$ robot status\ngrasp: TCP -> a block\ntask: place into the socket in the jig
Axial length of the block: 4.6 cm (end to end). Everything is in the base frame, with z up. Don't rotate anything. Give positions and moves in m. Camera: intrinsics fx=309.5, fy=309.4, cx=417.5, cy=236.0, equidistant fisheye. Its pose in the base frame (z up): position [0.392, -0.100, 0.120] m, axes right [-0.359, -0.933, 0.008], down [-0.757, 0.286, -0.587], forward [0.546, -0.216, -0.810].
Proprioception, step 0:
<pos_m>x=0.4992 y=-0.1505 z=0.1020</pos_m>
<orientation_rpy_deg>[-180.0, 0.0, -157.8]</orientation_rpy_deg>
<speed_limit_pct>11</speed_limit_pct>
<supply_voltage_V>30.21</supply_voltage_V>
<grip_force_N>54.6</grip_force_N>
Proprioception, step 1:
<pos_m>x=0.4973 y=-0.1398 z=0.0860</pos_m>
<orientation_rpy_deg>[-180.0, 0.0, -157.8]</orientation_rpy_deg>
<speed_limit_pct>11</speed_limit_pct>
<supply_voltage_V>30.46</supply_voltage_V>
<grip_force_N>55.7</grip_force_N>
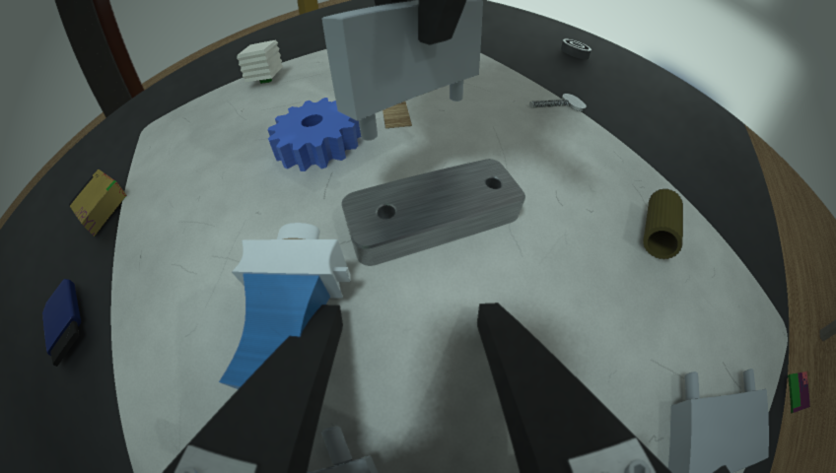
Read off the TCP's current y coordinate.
-0.1398 m
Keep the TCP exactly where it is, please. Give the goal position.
x=0.4973 y=-0.1398 z=0.0860
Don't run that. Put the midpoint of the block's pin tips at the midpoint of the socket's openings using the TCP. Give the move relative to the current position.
x=-0.0255 y=-0.0014 z=-0.0227
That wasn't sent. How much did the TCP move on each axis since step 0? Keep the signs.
x=-0.0019 y=0.0107 z=-0.0160
